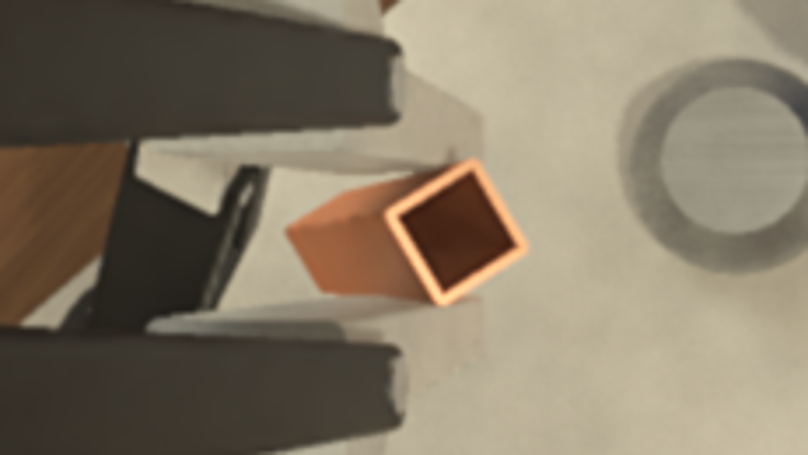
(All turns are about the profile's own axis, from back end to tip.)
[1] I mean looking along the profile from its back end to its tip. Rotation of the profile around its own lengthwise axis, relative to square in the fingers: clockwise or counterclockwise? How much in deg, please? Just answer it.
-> Counterclockwise, 31 deg

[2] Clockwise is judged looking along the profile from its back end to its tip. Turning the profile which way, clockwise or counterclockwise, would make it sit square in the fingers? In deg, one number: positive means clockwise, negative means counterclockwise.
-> 31

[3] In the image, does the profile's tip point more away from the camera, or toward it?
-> Away

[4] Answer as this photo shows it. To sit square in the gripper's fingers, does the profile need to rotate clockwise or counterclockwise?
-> Clockwise

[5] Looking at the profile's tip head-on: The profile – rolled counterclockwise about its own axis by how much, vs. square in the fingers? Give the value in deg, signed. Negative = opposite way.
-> -31
